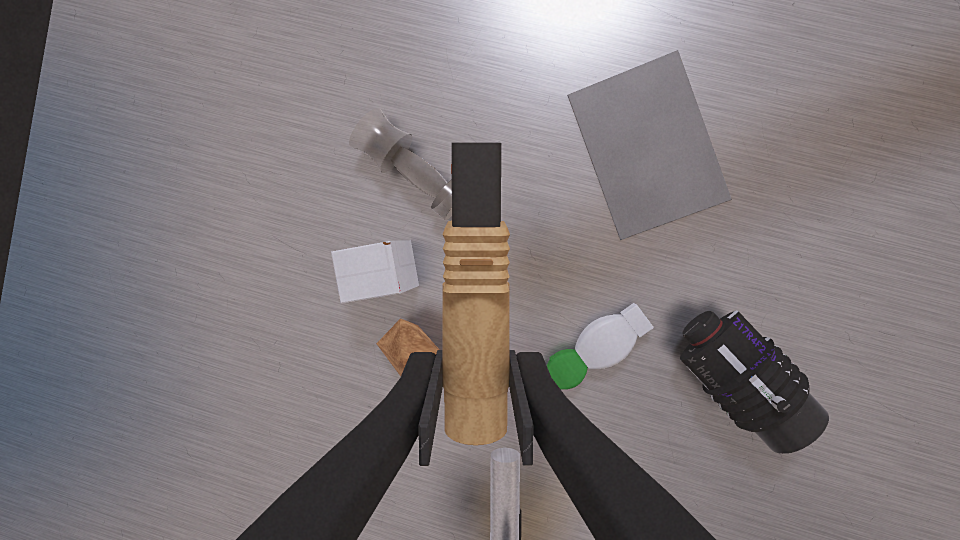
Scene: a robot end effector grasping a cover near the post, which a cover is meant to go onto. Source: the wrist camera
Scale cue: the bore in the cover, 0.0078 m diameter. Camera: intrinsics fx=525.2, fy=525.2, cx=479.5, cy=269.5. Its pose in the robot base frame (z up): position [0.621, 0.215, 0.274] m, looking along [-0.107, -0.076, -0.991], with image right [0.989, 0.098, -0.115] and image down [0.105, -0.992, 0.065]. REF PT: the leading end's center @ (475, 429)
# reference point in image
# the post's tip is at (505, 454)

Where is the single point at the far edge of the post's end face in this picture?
(505, 447)
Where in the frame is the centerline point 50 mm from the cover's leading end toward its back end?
(476, 221)
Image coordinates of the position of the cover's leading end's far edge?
(476, 415)
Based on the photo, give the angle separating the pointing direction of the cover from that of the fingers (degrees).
87°
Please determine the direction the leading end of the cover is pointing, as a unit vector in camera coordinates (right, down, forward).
[0.00, 0.98, 0.19]
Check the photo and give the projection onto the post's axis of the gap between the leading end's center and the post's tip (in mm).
7.6 mm
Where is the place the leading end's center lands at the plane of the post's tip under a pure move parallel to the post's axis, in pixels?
(475, 459)
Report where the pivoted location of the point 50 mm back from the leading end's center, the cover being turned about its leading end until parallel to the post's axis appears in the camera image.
(476, 221)
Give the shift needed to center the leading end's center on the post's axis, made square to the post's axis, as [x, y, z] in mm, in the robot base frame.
[6.9, 0.9, -2.8]
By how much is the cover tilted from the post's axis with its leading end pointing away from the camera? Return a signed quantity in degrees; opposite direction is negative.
2
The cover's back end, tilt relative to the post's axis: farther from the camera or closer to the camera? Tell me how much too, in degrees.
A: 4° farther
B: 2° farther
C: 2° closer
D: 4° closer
C
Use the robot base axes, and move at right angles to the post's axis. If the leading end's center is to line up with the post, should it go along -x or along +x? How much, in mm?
+x, 6.9 mm
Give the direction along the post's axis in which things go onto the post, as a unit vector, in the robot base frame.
[0.08, -0.99, -0.10]
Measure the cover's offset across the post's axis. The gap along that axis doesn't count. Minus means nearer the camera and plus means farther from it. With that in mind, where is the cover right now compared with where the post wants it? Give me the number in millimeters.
-2.2 mm
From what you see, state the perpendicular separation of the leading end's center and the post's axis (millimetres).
7.5 mm
